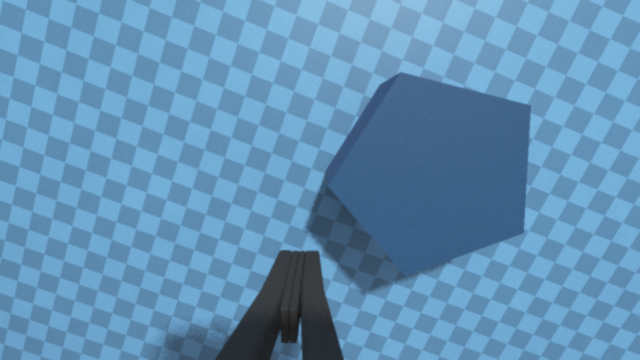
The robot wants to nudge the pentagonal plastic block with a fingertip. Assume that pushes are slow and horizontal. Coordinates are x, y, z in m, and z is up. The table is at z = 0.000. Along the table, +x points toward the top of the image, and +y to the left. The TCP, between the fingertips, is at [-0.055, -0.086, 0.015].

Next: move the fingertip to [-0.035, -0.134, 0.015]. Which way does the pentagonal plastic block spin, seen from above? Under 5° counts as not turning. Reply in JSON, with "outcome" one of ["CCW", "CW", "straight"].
{"outcome": "CCW"}
